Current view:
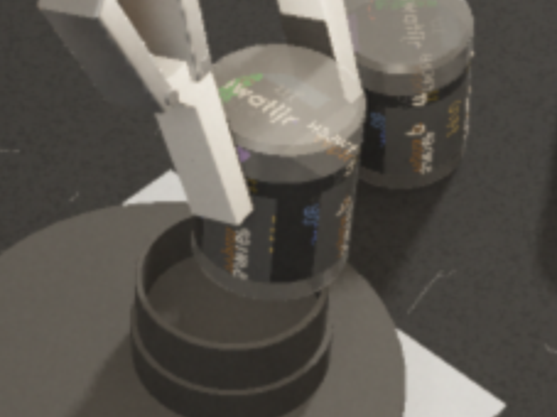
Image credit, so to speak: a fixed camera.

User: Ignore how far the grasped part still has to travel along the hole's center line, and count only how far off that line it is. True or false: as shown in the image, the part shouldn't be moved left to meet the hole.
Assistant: False

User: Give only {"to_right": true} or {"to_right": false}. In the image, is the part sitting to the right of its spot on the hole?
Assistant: {"to_right": true}

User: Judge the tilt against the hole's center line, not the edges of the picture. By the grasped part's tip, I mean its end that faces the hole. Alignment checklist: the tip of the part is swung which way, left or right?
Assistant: left

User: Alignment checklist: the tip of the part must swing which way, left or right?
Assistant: right

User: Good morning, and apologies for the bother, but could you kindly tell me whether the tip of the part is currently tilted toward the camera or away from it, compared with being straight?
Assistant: Toward

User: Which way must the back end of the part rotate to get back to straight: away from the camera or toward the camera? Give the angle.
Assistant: Toward the camera, 2°

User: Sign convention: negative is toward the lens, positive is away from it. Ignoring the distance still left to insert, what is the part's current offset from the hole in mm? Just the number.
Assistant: 10.3

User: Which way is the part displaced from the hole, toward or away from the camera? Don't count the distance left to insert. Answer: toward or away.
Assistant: away
